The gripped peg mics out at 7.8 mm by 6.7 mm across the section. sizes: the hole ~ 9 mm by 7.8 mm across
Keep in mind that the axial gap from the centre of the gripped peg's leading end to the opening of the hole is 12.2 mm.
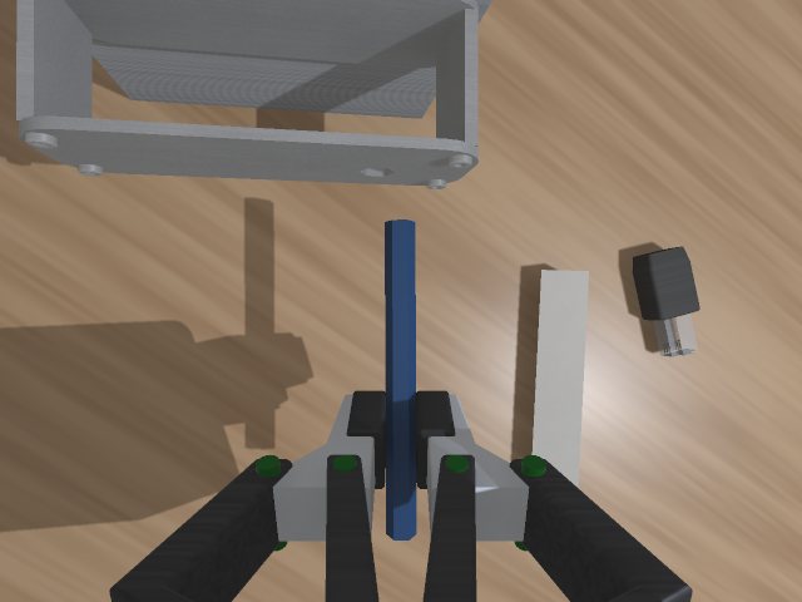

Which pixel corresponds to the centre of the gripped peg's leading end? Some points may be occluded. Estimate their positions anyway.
(400, 221)
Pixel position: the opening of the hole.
(377, 172)
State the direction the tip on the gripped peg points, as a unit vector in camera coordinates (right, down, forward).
[-0.01, -1.00, 0.00]
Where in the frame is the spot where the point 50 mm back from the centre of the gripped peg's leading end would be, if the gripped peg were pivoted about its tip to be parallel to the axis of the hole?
(400, 420)
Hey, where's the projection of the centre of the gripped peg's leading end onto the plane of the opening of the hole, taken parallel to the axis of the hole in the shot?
(400, 173)
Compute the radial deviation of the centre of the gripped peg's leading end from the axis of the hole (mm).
5.8 mm
